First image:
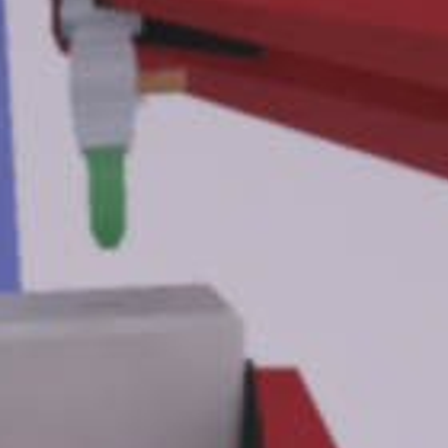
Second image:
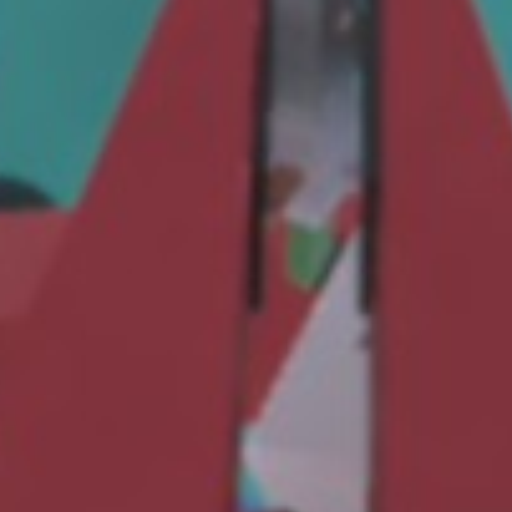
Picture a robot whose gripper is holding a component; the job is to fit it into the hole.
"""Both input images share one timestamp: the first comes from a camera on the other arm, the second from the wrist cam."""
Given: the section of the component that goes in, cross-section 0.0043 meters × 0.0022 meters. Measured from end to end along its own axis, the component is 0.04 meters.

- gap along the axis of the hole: 7.3 mm
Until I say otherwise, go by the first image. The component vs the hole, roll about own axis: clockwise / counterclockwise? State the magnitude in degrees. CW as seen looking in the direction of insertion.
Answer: Unclear from this view: somewhere between 10.0° clockwise and 21.0° counterclockwise. A closer look or another angle would help.
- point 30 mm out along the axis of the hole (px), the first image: [93, 28]
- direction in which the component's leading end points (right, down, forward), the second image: [-0.01, 0.59, 0.81]
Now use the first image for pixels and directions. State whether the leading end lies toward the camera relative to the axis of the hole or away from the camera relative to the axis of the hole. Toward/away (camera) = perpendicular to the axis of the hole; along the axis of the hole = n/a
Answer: toward
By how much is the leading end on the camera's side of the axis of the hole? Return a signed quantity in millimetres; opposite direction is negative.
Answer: 4.3
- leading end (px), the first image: [109, 249]
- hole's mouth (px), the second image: [378, 330]
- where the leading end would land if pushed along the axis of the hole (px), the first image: [110, 312]
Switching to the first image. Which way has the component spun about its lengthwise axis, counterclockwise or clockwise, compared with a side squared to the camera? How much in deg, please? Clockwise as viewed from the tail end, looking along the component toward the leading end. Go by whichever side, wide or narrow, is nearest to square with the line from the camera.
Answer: Hard to tell from this view: somewhere between 9.0° clockwise and 31.0° counterclockwise. A closer look or another angle would help.
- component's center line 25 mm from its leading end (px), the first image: [100, 23]
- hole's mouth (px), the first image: [99, 305]
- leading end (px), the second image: [308, 279]
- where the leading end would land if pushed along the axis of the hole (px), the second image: [333, 334]
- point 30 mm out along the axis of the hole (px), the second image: [271, 80]
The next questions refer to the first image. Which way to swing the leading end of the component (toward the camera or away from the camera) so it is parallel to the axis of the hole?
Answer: away
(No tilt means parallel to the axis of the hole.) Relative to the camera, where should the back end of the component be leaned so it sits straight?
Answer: Toward the camera
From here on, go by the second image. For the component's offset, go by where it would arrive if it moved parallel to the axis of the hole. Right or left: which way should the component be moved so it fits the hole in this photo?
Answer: right
